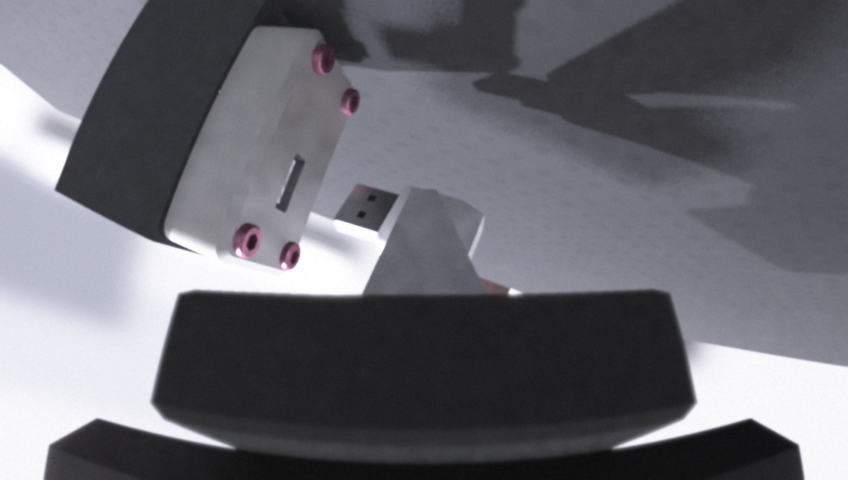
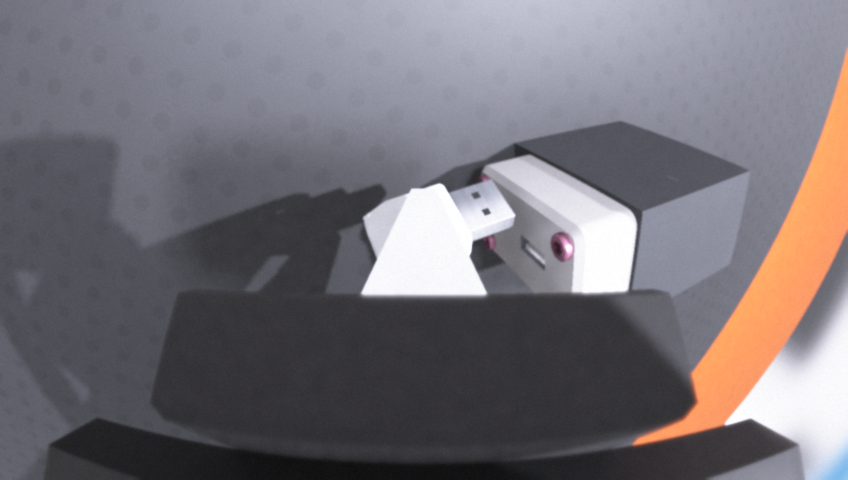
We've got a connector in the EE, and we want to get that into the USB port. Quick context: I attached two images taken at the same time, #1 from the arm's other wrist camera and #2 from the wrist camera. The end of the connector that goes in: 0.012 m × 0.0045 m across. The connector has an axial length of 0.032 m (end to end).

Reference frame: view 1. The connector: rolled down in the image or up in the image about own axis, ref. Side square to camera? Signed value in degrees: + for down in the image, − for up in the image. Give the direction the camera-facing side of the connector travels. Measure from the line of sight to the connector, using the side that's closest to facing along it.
-35.3
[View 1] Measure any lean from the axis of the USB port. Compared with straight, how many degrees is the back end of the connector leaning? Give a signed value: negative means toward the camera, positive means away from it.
-2.6°
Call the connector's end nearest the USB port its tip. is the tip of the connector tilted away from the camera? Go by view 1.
yes
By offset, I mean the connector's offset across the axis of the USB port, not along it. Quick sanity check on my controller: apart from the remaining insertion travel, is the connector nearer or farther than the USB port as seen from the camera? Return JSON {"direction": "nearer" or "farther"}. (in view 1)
{"direction": "farther"}
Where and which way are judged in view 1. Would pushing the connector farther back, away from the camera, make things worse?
Yes
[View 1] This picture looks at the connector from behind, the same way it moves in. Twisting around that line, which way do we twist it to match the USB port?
Counterclockwise.
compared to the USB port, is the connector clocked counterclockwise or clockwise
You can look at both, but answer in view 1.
clockwise
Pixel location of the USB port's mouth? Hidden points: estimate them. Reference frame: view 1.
[290, 183]
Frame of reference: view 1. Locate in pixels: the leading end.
[346, 206]
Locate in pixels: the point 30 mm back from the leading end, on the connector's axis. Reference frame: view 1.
[467, 242]
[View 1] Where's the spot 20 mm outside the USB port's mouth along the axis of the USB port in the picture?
[376, 207]
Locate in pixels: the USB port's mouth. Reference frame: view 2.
[532, 252]
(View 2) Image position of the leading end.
[501, 202]
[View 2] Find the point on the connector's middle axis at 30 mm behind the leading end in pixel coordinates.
[380, 243]
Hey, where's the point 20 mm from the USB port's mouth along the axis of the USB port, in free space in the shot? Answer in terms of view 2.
[461, 275]
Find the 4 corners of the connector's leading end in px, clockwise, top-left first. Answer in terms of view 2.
[491, 178], [515, 215], [512, 227], [489, 191]
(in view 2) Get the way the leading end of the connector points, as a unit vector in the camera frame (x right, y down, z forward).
[0.93, -0.32, 0.19]
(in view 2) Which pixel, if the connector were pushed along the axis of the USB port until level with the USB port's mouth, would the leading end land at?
[528, 194]
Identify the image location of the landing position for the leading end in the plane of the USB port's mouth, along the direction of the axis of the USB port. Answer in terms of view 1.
[320, 198]
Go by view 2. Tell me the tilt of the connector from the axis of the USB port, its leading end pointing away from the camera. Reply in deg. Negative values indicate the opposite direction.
-0.9
